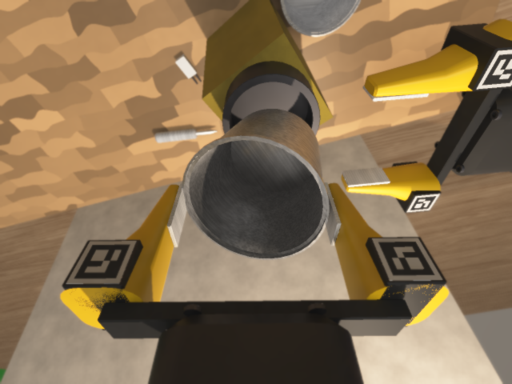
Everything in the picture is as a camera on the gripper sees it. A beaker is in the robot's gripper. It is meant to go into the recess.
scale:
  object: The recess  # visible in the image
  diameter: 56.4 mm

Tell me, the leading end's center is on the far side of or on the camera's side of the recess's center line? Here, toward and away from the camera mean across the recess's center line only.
Far side
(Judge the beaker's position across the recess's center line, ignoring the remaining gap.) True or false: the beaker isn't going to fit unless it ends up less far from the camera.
True
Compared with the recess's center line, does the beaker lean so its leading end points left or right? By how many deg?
Right, 12°
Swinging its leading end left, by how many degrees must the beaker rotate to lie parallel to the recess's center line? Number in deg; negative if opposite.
12
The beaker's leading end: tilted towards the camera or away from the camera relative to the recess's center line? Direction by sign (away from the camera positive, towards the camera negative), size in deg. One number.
10
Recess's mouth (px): (271, 124)
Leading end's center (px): (273, 154)
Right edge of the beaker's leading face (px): (319, 152)
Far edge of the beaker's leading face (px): (275, 192)
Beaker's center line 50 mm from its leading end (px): (253, 201)
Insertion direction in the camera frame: [-0.01, -0.68, 0.74]
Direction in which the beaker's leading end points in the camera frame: [0.23, -0.55, 0.81]
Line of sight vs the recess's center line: 28°
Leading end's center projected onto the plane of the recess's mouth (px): (270, 128)
